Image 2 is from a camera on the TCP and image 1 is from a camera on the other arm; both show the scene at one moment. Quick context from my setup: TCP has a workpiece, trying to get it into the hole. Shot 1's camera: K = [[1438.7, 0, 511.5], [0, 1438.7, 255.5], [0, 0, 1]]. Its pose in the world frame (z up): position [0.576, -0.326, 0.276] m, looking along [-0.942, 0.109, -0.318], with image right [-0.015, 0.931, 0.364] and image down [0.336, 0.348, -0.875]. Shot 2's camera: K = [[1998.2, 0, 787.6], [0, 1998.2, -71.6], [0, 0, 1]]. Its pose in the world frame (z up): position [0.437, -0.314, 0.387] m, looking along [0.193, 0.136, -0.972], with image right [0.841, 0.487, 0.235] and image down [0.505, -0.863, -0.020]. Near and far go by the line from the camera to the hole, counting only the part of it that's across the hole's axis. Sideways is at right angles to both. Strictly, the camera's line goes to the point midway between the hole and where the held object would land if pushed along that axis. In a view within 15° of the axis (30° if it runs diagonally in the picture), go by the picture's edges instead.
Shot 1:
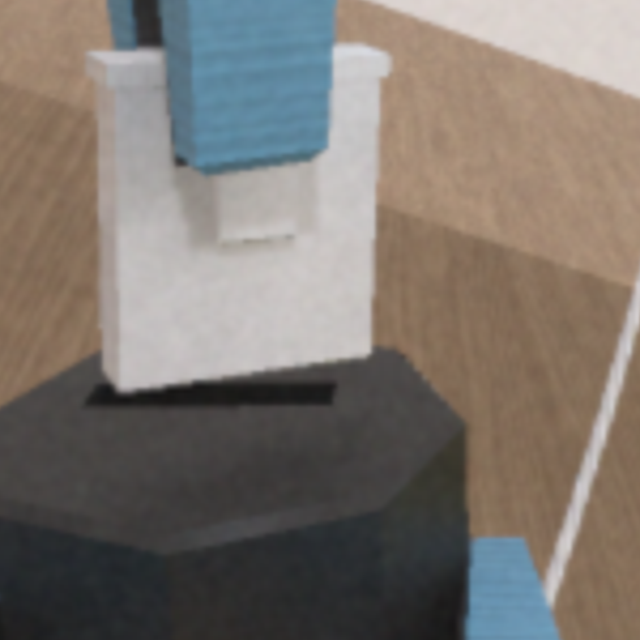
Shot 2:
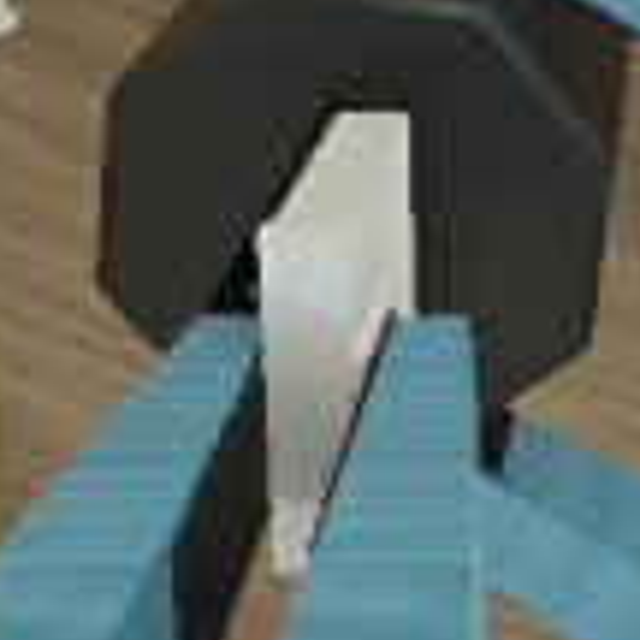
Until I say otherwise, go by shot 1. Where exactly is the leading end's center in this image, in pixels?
(240, 364)
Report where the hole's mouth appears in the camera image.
(211, 394)
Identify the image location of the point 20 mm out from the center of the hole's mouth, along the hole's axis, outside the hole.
(196, 200)
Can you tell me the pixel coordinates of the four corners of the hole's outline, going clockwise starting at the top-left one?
(96, 383), (337, 381), (331, 405), (81, 407)
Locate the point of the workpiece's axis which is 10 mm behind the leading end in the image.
(240, 262)
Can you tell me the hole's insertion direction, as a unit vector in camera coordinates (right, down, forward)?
[0.00, 0.94, 0.33]
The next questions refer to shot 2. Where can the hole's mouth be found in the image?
(296, 219)
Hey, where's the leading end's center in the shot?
(378, 248)
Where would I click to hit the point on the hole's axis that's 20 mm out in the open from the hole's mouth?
(243, 332)
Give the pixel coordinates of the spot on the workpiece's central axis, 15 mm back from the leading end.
(346, 321)
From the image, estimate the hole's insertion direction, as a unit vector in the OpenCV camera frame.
[-0.03, -0.29, 0.96]
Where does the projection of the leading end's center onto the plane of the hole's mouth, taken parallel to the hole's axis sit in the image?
(390, 216)
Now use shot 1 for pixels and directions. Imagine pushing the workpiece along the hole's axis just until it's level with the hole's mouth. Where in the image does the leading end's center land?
(244, 424)
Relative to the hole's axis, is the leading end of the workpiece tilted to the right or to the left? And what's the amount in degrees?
4° left
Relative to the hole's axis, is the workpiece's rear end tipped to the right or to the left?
Right
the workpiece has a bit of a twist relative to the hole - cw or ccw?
ccw
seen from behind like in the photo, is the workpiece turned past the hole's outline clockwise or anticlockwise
anticlockwise
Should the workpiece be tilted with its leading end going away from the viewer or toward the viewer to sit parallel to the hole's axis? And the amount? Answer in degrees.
1° away
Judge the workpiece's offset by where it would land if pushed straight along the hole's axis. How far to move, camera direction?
8 mm away from the camera.
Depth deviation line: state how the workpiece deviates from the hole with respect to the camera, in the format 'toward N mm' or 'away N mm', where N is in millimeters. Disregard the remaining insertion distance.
toward 8 mm
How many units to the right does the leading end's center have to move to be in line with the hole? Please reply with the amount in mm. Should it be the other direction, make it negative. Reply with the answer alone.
-3
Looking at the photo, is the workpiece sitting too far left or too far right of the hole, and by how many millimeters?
Too far right, 3 mm
